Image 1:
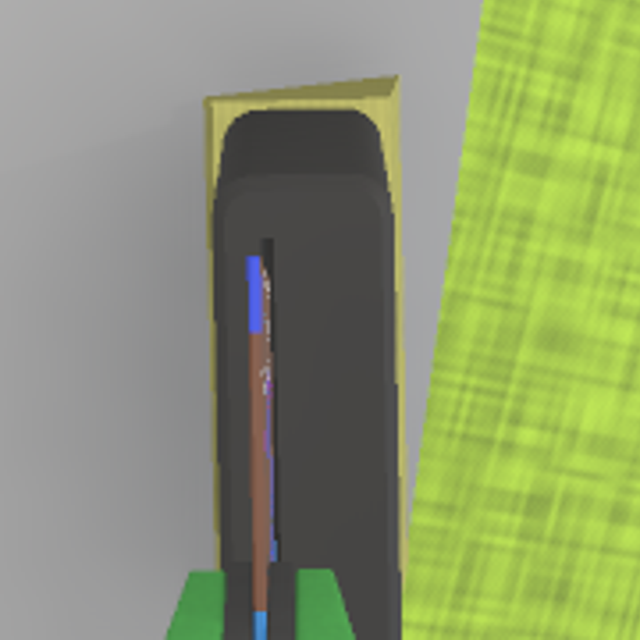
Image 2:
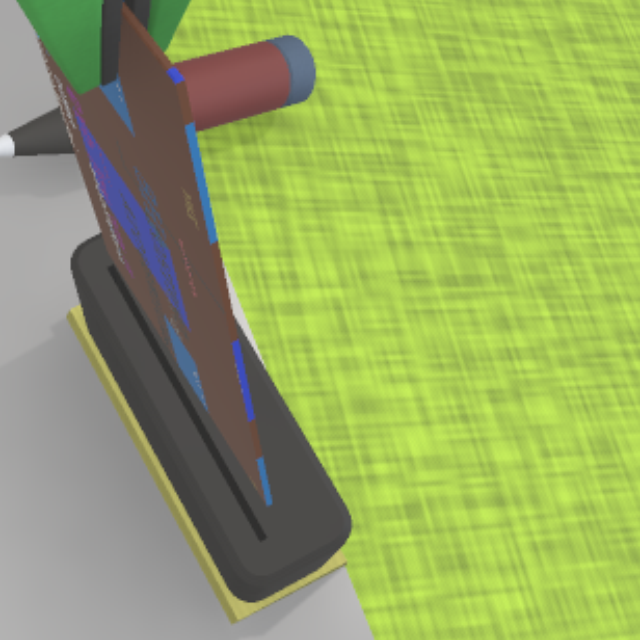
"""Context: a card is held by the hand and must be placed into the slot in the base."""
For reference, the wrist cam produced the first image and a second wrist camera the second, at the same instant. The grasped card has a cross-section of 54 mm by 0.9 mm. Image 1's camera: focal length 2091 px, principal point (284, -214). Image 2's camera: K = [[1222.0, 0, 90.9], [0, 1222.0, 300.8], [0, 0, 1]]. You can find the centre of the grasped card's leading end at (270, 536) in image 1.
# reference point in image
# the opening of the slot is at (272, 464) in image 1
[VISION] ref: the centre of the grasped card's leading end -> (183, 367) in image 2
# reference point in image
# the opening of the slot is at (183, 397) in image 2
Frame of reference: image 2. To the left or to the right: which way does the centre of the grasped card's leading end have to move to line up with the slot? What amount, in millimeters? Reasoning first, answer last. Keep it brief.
Tip at (183, 367), slot at (183, 397)
Gap along the axis ≈ 19.8 mm
Pushed straight in, it lands at (184, 397)
Its miss has a component of 0.1 px to the right
Scale that way ≈ 5.86 px/mm
Offset = 0.1 / 5.86 = 0.0 mm
=> 0.0 mm

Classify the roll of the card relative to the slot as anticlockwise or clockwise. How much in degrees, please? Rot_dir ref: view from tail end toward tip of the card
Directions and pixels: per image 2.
0°

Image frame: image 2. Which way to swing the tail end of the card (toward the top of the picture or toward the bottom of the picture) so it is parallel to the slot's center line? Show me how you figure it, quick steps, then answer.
Tip at (183, 367)
50 mm back along its center line: (123, 157)
If it were straight, that would be at (181, 257)
The difference has a component of 109.8 px toward the top of the picture
At about 7.74 px/mm, that's 109.8 / 7.74 = 14.2 mm
Its tail end leans asin(14.2 / 50) = 16° that way, so its tip points toward the bottom of the picture
=> Down

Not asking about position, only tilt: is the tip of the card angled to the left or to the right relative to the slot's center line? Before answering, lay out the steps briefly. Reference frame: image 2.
Tip at (183, 367)
50 mm back along its center line: (123, 157)
If it were straight, that would be at (181, 257)
The difference has a component of 56.2 px to the left
At about 8.36 px/mm, that's 56.2 / 8.36 = 6.7 mm
Its tail end leans asin(6.7 / 50) = 8° that way, so its tip points to the right
=> Right
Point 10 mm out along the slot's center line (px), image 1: (271, 499)
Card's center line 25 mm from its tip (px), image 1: (268, 561)
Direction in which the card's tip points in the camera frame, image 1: [0.00, 0.25, 0.97]
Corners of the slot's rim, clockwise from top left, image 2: (109, 272), (116, 268), (264, 533), (257, 537)
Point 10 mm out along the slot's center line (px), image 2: (183, 383)
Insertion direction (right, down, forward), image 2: [0.08, 0.31, 0.95]
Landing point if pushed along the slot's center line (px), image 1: (272, 465)

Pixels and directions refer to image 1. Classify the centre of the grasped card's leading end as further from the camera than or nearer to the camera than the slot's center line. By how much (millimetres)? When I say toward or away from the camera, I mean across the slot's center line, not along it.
0.0 mm

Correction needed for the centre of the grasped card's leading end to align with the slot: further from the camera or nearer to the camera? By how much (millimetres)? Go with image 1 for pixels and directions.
0.0 mm
